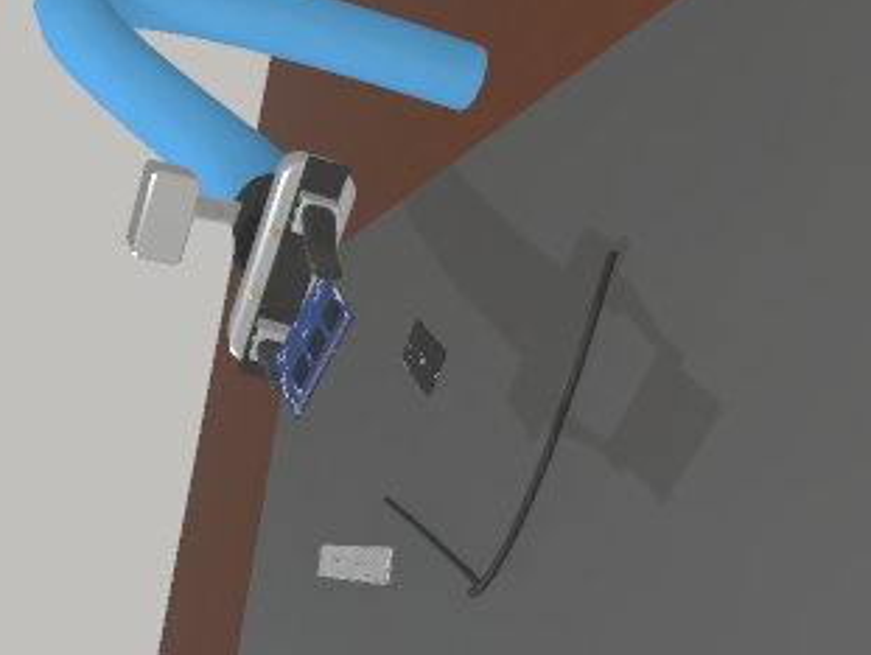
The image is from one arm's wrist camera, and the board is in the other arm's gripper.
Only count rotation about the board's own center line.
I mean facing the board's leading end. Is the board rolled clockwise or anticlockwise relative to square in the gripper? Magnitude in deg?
clockwise, 8°
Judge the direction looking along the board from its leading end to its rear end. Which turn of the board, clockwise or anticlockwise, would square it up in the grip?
anticlockwise
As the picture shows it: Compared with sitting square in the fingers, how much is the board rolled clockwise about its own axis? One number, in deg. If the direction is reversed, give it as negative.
8
